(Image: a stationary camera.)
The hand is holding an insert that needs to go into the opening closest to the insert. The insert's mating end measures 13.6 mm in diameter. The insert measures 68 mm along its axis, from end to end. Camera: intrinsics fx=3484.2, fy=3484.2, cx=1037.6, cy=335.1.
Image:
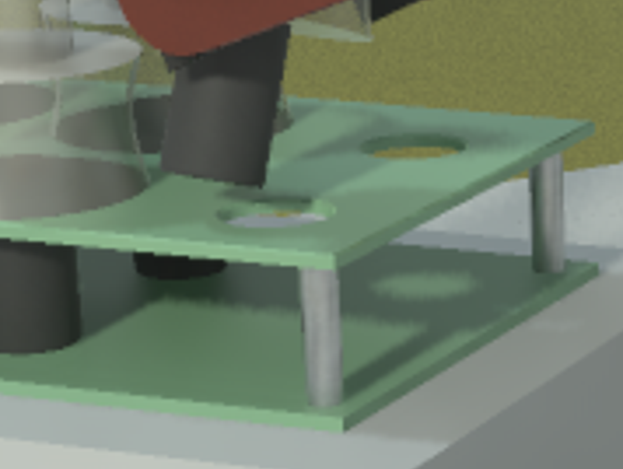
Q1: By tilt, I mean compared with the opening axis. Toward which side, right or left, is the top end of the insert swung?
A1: right

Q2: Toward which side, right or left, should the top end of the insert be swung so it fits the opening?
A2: left
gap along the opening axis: 5.5 mm
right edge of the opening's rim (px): [333, 209]
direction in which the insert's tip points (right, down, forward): [-0.16, 0.99, -0.01]
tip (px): [211, 179]
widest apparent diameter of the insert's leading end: 101 px
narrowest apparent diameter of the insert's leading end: 2 px
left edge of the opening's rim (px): [219, 215]
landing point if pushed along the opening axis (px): [214, 220]

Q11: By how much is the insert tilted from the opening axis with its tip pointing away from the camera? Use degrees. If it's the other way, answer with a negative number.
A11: -15

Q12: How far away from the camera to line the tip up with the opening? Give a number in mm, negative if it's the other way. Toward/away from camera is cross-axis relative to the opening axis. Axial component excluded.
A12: 2.9

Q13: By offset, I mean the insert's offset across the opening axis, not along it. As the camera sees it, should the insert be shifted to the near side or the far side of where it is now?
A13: the far side

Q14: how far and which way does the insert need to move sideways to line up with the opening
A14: 8.0 mm right

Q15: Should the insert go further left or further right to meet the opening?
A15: right
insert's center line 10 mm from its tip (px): [224, 104]
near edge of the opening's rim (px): [277, 226]
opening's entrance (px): [276, 212]
